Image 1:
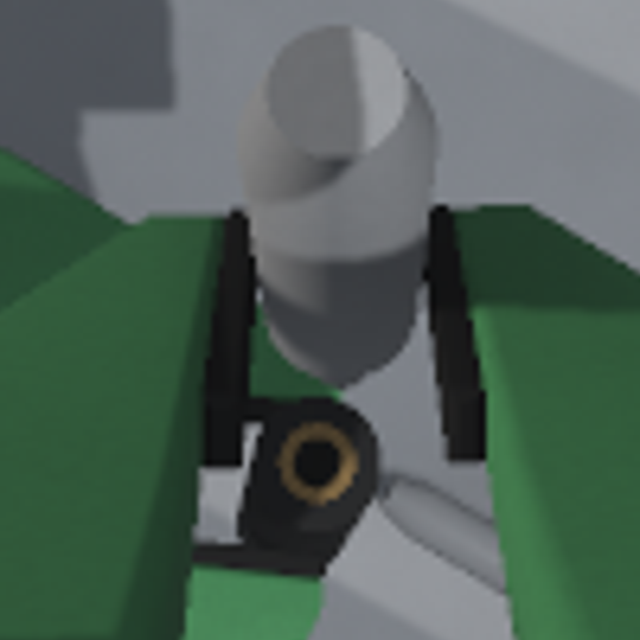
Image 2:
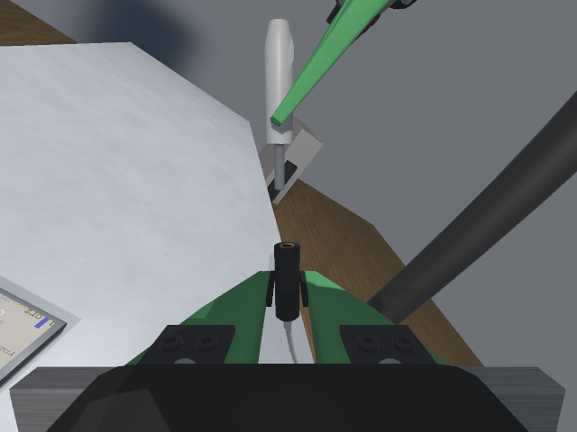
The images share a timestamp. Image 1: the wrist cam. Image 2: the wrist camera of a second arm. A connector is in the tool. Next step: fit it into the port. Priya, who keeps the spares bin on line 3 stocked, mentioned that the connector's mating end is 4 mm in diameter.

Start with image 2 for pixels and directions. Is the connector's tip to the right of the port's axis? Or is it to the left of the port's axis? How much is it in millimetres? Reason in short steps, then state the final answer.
Leading end at [279, 189], port at [287, 245]
Gap along the axis ≈ 24.0 mm
Pushed straight in, it lands at [280, 245]
Its miss has a component of 6.7 px left
Scale that way ≈ 2.35 px/mm
Offset = 6.7 / 2.35 = 2.9 mm
=> 2.9 mm left

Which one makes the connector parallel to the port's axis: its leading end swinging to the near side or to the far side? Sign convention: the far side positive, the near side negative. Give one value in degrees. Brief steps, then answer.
Leading end at [279, 189]
50 mm back along its center line: [279, 46]
If it were straight, that would be at [277, 51]
The difference has a component of 5.5 px to the near side
At about 1.18 px/mm, that's 5.5 / 1.18 = 4.7 mm
Its back end leans asin(4.7 / 50) = 5° that way, so its leading end points to the far side
=> -5
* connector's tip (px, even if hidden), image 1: [342, 363]
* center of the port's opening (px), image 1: [317, 462]
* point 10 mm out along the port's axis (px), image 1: [327, 439]
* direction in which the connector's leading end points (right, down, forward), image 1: [-0.01, 0.48, 0.88]
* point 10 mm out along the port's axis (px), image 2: [286, 222]
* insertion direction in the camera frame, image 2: [0.01, 0.97, 0.23]
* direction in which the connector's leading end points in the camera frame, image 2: [-0.01, 0.95, 0.32]
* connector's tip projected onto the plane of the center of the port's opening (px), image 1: [317, 427]
